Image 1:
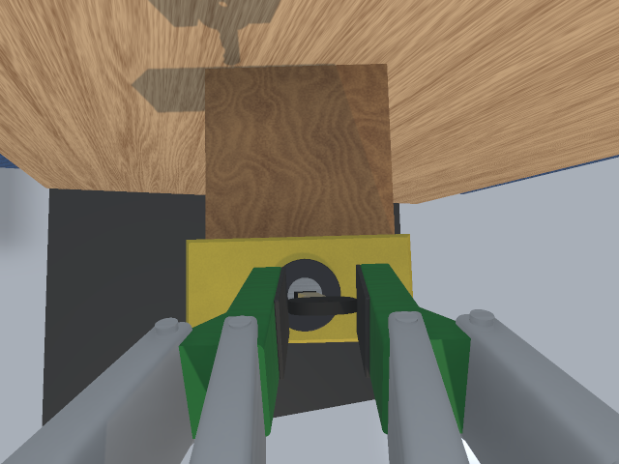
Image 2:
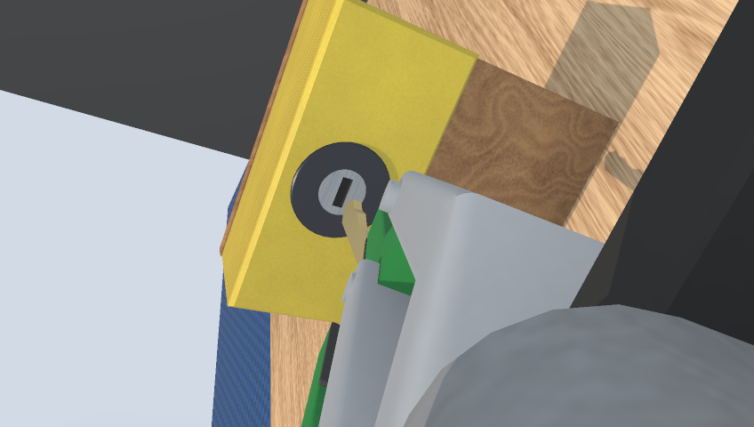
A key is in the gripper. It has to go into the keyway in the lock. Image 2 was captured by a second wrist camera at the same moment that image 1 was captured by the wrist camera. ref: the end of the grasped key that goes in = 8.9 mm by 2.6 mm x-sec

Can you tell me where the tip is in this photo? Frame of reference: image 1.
(306, 295)
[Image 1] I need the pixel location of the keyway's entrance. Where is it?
(305, 295)
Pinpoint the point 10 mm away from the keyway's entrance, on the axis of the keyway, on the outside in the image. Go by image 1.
(304, 296)
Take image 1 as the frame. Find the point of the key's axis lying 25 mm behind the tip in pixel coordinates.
(314, 300)
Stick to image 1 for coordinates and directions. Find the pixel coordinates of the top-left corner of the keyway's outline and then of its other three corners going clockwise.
(293, 291), (316, 290), (316, 298), (294, 299)
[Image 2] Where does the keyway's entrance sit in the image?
(342, 192)
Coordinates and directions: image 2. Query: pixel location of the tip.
(349, 205)
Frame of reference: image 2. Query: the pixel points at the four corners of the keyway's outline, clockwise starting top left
(343, 176), (353, 179), (341, 207), (331, 205)
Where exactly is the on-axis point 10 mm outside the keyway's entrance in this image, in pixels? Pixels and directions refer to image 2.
(351, 206)
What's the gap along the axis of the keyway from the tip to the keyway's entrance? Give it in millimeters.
8.2 mm
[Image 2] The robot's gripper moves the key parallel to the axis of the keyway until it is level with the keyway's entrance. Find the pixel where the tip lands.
(342, 194)
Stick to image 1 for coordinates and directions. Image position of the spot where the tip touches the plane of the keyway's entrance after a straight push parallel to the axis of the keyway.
(306, 294)
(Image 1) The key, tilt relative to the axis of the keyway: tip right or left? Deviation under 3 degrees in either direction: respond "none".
left
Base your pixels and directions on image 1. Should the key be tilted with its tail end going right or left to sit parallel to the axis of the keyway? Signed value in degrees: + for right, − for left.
-8
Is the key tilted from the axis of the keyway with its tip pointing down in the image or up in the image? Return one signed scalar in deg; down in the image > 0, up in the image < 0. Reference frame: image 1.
0
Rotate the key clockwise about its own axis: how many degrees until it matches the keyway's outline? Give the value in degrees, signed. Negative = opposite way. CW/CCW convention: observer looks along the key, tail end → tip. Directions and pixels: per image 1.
0
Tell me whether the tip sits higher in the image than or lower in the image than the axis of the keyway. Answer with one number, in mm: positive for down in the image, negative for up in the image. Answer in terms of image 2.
+0.7
